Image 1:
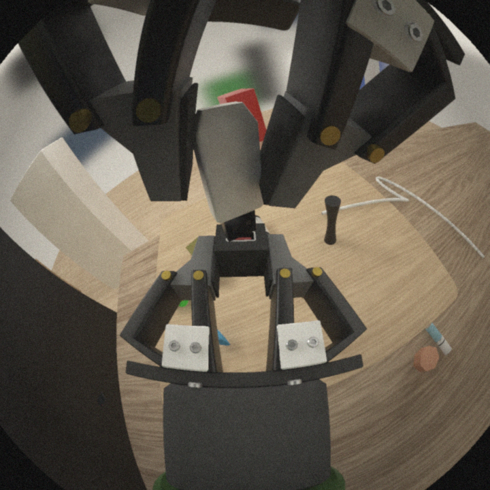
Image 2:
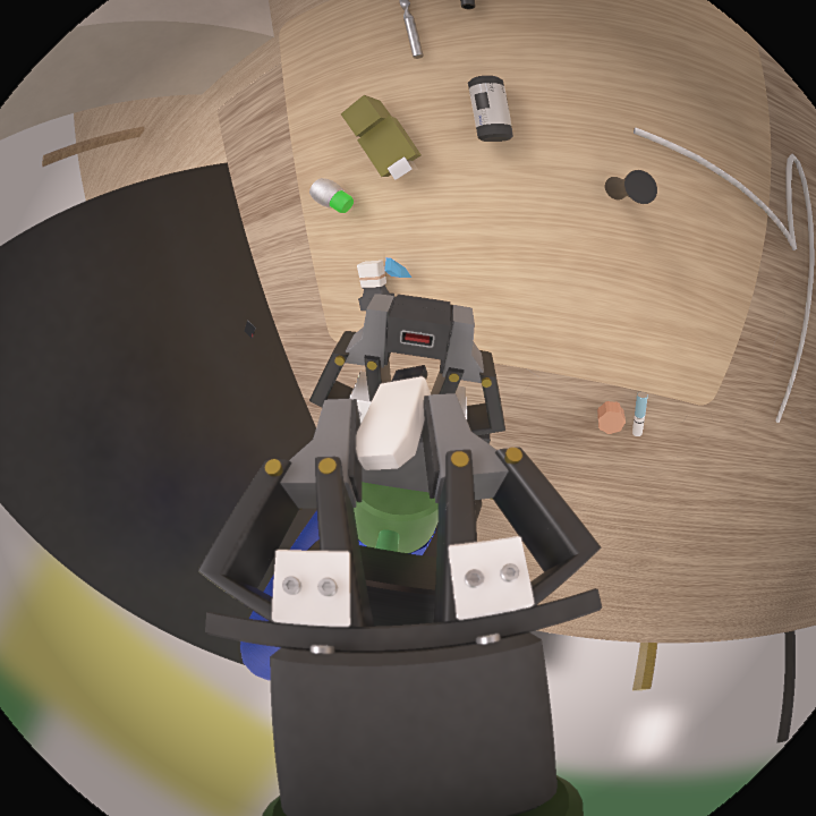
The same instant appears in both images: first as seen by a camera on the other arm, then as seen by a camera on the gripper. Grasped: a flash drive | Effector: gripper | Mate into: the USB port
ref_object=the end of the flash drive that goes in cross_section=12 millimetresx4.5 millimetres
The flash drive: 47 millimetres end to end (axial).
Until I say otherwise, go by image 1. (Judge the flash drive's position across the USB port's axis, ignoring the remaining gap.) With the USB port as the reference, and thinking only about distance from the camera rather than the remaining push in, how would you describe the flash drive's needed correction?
Further from the camera
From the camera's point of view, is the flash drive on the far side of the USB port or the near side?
The near side
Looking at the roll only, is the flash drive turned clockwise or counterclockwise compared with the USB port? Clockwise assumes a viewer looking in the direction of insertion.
counterclockwise
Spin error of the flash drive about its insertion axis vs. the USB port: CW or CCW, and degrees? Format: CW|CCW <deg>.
CCW 25
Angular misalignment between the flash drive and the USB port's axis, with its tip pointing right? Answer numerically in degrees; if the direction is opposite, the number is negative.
6
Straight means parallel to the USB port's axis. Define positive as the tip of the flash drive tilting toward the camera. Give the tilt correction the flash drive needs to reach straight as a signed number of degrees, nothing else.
-3
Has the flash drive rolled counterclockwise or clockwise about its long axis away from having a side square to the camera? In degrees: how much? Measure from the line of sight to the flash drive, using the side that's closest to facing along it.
counterclockwise, 19°
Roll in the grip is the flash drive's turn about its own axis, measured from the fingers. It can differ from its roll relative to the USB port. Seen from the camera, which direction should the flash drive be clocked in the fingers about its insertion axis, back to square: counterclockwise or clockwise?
clockwise
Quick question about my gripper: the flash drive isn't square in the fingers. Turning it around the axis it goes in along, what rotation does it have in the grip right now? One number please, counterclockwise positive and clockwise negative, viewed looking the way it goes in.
19°
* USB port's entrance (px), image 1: (240, 236)
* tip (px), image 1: (240, 232)
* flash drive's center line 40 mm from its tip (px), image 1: (223, 128)
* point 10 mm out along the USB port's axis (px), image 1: (240, 220)
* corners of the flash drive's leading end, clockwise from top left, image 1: (224, 235), (251, 223), (257, 230), (229, 242)
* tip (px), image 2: (412, 371)
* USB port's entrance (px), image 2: (417, 339)
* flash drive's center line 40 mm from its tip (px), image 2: (384, 445)
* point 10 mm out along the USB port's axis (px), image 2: (414, 352)
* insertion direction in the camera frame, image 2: [0.11, -0.67, 0.73]
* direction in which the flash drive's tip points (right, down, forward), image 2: [0.21, -0.62, 0.76]
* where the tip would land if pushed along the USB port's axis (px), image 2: (414, 355)
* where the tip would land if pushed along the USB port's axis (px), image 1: (241, 250)
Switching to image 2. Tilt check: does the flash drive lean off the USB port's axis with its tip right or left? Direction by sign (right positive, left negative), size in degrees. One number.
6
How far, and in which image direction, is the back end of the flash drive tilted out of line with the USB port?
6° to the left
